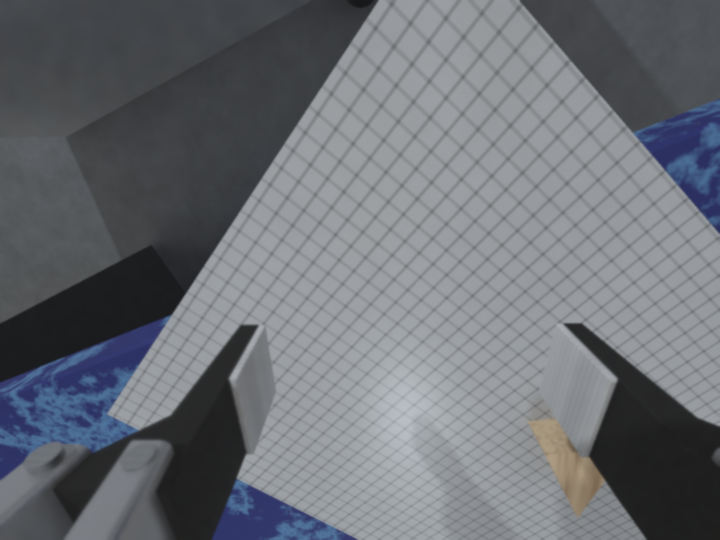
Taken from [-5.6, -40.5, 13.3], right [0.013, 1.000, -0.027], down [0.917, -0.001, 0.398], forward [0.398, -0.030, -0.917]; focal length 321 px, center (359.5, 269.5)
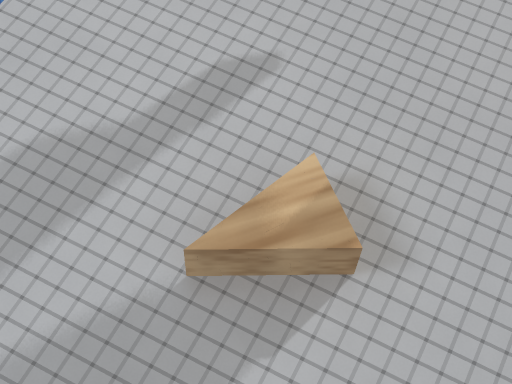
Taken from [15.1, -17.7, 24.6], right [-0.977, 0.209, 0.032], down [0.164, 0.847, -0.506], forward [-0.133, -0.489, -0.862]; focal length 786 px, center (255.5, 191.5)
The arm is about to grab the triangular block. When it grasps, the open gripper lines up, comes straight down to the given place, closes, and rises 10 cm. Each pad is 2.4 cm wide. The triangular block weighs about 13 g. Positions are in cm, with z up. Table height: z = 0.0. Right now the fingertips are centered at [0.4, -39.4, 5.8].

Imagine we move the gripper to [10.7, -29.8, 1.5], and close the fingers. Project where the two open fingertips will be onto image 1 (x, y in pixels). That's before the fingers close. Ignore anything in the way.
[497, 462] and [648, 464]

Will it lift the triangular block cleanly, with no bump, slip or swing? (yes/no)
yes

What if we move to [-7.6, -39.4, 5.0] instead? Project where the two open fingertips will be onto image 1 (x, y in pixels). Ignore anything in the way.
[237, 29] and [609, 16]

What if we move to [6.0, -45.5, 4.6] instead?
[147, 450] and [340, 451]

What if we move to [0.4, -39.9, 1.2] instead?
[289, 287] and [476, 286]

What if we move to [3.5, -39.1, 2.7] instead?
[308, 370] and [499, 370]

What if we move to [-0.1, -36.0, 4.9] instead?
[387, 326] and [651, 325]
